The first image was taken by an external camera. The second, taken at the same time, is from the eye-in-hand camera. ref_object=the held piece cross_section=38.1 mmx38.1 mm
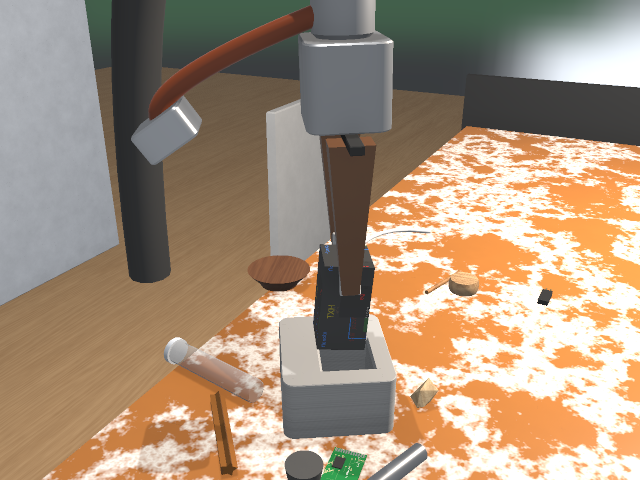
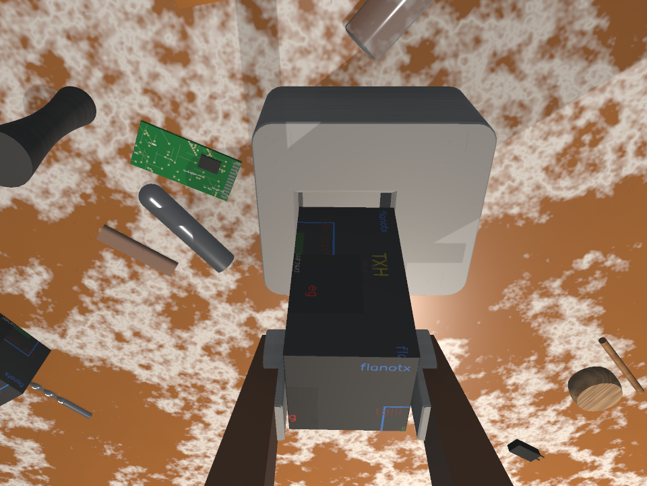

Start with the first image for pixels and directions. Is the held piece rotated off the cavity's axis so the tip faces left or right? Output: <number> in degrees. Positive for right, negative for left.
-4
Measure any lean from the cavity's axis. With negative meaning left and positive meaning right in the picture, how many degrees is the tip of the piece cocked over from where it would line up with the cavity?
-4°
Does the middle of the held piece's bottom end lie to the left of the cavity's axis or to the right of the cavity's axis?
Left
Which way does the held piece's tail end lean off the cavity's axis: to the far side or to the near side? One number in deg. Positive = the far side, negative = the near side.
0
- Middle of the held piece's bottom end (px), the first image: (337, 336)
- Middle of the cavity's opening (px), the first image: (345, 353)
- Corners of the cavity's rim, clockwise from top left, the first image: (318, 341), (365, 338), (374, 367), (322, 370)
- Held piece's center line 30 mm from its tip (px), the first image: (341, 305)
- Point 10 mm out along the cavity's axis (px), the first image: (345, 343)
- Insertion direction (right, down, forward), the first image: [0.00, 0.91, 0.41]
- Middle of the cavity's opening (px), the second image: (343, 234)
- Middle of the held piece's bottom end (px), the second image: (345, 244)
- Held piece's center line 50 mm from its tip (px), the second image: (347, 334)
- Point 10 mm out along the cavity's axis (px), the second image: (344, 246)
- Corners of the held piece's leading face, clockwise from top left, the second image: (299, 206), (393, 207), (386, 277), (302, 276)
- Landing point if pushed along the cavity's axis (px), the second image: (343, 222)
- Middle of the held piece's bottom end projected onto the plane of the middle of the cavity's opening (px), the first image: (337, 354)
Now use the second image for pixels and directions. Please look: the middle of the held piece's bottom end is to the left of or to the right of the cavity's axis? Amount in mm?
0 mm
